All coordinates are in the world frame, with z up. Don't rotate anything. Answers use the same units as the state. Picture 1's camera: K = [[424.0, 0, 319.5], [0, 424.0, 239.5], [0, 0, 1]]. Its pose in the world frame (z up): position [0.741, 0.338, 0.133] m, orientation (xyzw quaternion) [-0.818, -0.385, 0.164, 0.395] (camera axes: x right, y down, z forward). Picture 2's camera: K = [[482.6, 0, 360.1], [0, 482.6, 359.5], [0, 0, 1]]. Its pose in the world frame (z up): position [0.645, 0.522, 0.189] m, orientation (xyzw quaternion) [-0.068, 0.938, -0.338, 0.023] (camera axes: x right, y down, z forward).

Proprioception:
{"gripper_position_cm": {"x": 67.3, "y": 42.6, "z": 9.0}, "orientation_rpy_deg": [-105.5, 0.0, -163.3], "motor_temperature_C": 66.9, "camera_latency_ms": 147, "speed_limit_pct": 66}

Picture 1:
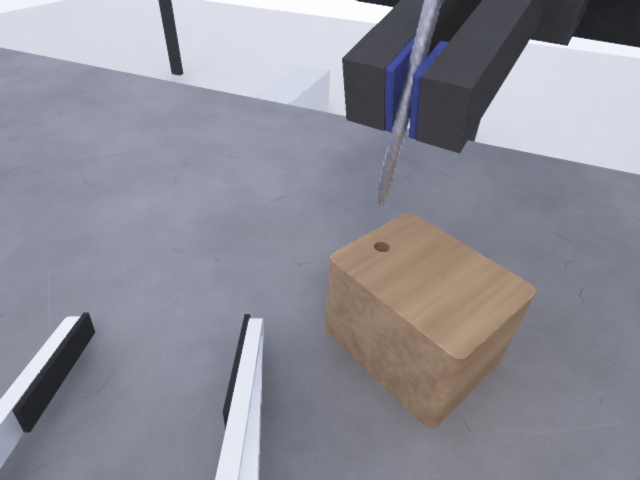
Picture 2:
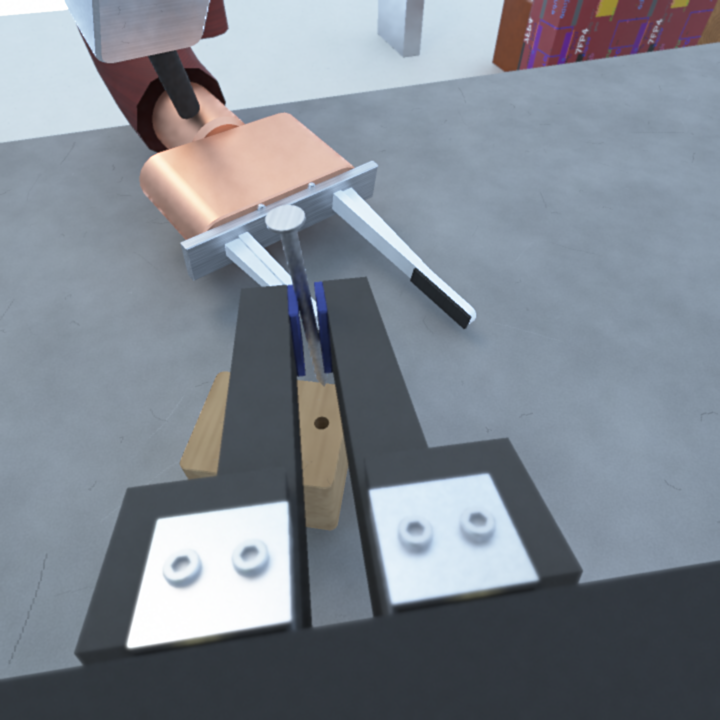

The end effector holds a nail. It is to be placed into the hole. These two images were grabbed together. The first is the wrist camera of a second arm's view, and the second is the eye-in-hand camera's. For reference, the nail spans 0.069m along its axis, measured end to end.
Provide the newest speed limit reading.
66%

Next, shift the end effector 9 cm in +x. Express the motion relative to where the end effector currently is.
{"x": 9.0, "y": 0.0, "z": 0.0}

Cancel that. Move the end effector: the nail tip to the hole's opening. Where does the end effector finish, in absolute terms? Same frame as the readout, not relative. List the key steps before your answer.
Now at {"x": 67.3, "y": 42.6, "z": 9.0}
Move by {"x": 0.1, "y": 0.3, "z": -1.9}
x: 67.3 + 0.1 = 67.4
y: 42.6 + 0.3 = 42.9
z: 9.0 - 1.9 = 7.1
Answer: {"x": 67.4, "y": 42.9, "z": 7.1}
